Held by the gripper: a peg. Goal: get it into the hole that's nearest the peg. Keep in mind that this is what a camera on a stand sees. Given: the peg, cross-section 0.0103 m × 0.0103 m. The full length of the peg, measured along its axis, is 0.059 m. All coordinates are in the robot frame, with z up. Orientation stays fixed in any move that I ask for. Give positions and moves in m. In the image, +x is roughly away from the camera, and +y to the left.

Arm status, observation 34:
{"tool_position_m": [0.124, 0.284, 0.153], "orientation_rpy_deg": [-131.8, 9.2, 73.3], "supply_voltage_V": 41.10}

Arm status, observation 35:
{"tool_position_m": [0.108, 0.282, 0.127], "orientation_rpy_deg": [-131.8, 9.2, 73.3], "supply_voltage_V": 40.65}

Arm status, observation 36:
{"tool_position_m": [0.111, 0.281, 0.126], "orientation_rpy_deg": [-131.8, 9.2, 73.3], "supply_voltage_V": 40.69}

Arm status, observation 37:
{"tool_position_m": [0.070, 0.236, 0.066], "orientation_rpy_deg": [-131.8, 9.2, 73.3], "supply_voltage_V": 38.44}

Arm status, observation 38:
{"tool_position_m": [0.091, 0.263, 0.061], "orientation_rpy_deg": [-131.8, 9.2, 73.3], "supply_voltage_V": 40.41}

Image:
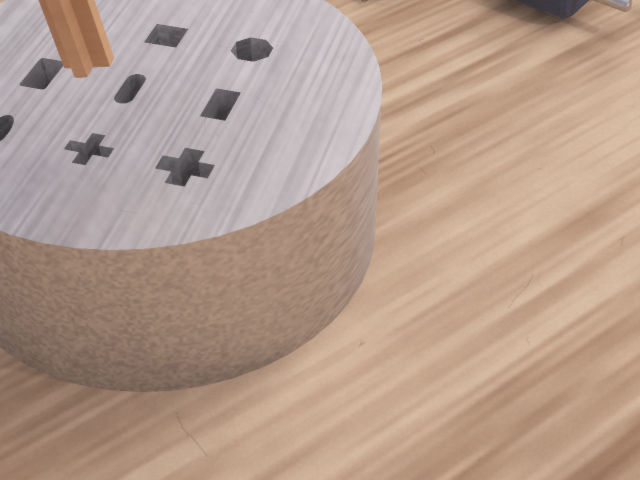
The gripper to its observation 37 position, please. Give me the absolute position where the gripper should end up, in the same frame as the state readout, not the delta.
[0.070, 0.236, 0.066]
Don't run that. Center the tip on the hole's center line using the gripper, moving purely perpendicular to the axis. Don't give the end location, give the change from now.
[0.000, 0.004, 0.000]
